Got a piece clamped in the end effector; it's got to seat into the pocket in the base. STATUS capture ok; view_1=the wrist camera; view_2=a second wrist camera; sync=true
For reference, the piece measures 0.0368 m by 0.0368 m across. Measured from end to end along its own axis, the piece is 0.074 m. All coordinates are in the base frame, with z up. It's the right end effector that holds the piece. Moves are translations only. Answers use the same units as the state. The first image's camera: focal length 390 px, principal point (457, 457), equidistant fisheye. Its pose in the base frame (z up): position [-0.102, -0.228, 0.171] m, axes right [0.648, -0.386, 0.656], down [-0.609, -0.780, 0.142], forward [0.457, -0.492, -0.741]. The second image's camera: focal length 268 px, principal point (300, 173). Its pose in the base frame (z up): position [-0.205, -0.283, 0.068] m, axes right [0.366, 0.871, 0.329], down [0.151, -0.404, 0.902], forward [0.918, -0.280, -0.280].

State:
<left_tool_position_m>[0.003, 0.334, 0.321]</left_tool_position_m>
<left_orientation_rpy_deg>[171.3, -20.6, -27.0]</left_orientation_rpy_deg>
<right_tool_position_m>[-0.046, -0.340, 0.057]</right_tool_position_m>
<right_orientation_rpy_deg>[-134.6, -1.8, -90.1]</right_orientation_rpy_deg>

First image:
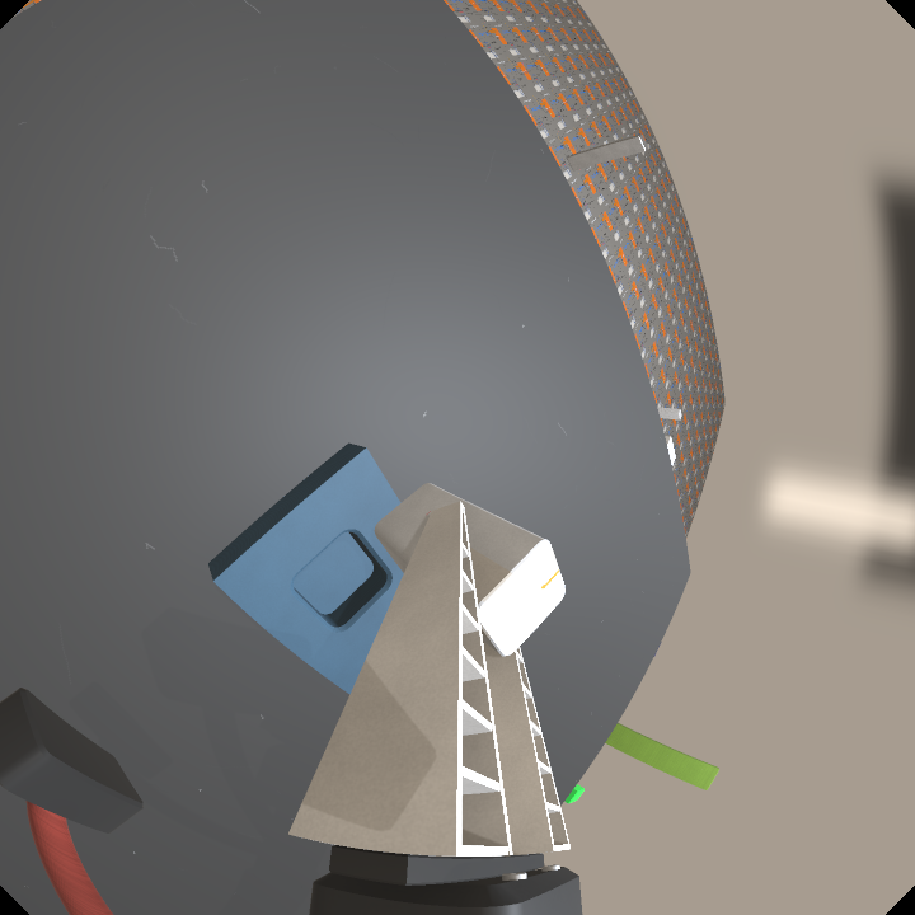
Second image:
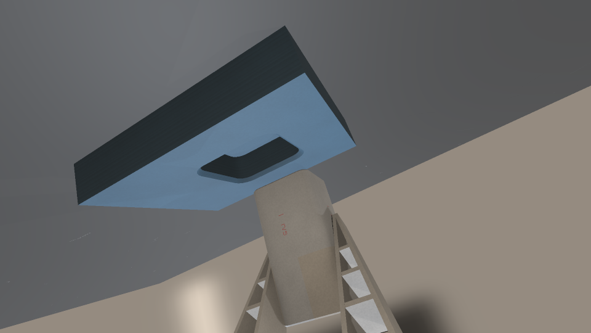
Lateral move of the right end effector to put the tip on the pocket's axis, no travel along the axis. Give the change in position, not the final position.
[-0.043, 0.002, 0.000]
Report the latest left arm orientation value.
[171.3, -20.6, -27.0]
